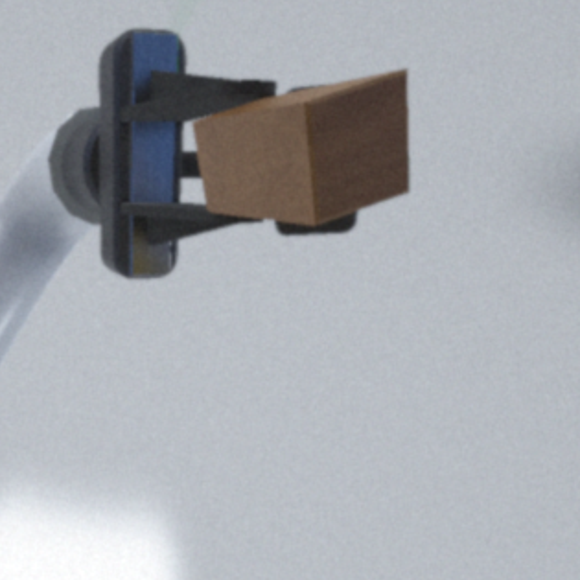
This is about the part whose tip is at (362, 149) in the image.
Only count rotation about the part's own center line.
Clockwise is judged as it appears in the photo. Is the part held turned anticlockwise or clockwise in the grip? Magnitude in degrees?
anticlockwise, 16°
